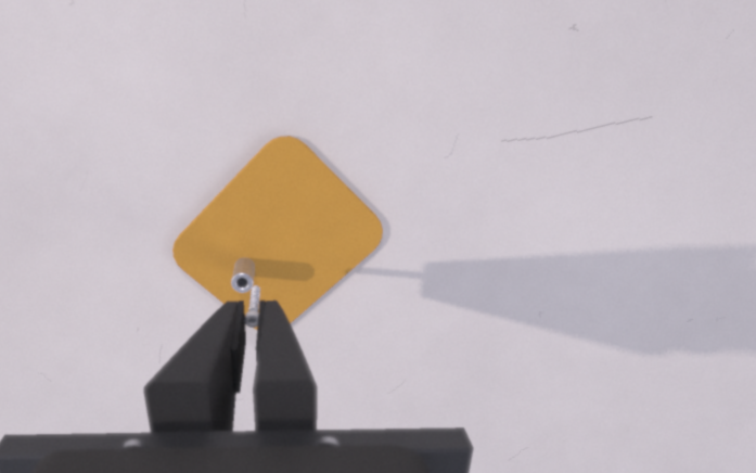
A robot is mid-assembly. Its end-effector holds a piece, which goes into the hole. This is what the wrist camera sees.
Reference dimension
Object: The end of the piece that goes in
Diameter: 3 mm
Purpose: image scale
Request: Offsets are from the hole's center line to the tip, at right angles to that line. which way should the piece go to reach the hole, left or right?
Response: left
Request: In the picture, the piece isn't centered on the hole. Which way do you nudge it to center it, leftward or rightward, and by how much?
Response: Leftward, 5.0 mm
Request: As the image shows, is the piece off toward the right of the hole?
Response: Yes
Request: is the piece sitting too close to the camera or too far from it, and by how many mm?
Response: too close to the camera, 1.8 mm
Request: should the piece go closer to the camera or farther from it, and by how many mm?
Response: farther from the camera, 1.8 mm
